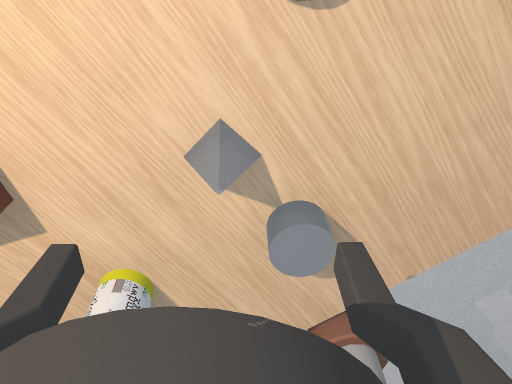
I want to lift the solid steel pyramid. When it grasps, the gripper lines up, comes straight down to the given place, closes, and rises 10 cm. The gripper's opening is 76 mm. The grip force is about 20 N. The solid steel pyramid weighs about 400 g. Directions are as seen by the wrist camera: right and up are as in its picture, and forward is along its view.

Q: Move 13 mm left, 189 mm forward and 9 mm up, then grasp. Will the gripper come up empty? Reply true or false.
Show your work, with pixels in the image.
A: Open fingertips: (173, 205) and (270, 205)
Their height above the table: 46 mm
Way in: clear.
Between the pads: nothing. They close 5 mm to the side of it.
Answer: true

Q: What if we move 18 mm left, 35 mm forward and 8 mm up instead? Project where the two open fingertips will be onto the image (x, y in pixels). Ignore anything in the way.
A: (75, 223) and (271, 222)

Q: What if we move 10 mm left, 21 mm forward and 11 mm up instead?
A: (80, 217) and (295, 216)

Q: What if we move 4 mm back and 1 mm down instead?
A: (74, 266) and (338, 263)

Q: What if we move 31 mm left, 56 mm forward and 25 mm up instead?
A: (68, 179) and (240, 179)

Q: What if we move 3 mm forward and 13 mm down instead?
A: (86, 298) and (333, 296)

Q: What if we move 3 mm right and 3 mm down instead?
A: (91, 268) and (345, 266)

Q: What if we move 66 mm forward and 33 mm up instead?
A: (144, 163) and (306, 164)
